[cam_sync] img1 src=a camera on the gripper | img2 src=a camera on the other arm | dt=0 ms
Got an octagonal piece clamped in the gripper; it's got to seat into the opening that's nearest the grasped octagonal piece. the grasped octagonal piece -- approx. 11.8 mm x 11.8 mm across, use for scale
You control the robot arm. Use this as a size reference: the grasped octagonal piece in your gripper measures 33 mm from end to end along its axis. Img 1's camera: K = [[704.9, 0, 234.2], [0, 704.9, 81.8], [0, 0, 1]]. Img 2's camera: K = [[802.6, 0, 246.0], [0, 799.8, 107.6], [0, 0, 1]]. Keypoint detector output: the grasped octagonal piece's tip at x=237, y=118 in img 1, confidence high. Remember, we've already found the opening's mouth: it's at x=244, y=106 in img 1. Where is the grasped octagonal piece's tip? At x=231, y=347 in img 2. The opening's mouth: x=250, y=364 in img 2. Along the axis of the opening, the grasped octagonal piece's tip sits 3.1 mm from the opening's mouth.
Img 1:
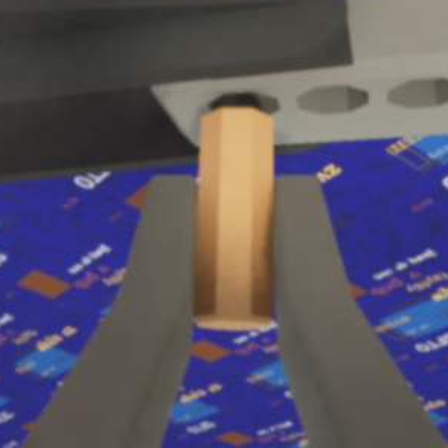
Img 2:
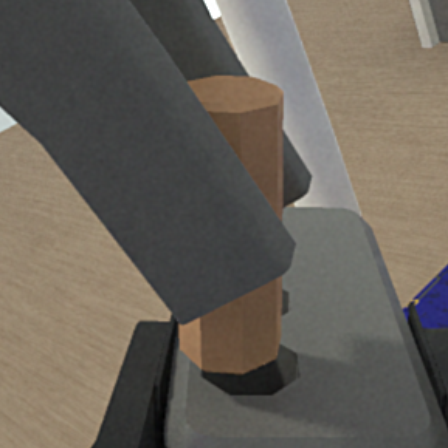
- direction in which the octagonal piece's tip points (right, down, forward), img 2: [0.01, 0.95, 0.31]
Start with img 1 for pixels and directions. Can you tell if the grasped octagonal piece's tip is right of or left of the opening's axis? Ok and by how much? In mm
left, 1.3 mm
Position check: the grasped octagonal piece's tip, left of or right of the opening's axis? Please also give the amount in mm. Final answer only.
left, 1.3 mm
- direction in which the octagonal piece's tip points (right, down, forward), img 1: [0.02, -0.90, 0.43]
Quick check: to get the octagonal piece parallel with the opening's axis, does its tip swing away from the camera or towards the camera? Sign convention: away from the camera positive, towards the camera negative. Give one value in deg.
-1.0
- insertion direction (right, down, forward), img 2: [-0.01, 0.96, 0.29]
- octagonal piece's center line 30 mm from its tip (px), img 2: x=228, y=118
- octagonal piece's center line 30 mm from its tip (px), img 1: x=233, y=301
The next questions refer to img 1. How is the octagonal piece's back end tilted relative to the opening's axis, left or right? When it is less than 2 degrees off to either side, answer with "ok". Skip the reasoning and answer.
ok
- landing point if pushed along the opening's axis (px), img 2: x=231, y=368
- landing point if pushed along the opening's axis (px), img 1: x=237, y=101
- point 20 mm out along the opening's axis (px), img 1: x=245, y=220
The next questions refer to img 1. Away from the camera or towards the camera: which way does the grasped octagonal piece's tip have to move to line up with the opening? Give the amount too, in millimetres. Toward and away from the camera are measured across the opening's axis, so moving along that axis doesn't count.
away, 2.2 mm
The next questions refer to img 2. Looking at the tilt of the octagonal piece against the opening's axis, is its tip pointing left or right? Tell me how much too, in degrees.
right, 1.2 degrees
